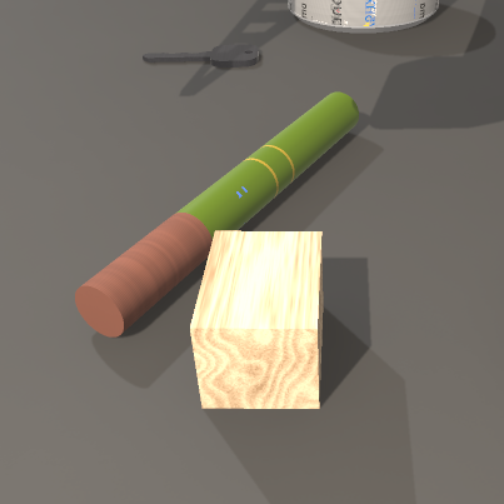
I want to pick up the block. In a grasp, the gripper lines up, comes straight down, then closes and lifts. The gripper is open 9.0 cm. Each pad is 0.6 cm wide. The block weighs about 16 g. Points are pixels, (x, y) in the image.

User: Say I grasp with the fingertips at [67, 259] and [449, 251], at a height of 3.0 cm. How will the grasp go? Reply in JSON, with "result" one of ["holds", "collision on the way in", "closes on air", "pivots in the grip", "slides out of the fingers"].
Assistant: {"result": "closes on air"}
